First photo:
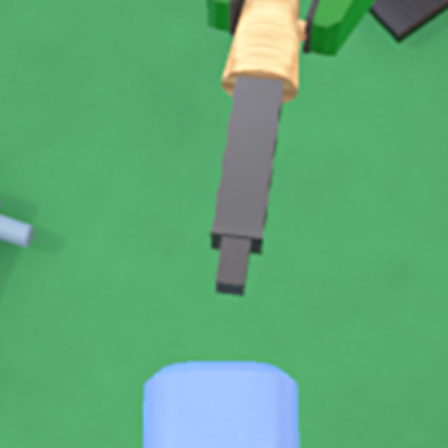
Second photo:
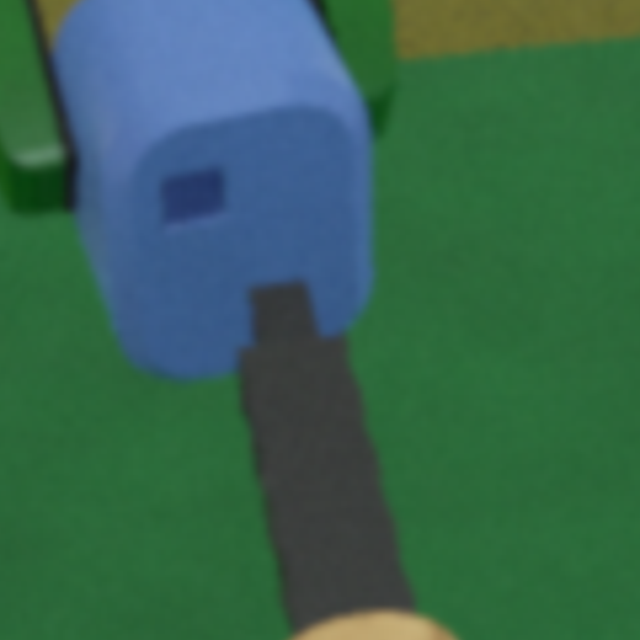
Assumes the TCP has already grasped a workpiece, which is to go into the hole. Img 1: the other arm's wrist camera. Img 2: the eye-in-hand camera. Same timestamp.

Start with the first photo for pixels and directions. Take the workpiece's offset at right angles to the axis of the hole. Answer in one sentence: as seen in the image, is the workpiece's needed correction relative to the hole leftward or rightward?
Its needed correction is rightward.
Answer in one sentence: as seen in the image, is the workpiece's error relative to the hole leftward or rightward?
Its error is leftward.
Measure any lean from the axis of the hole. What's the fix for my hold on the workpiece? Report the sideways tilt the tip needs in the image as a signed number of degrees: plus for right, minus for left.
8°
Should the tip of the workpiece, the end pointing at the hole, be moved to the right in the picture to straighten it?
Yes
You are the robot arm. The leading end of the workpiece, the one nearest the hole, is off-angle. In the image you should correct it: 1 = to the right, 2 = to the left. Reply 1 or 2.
1
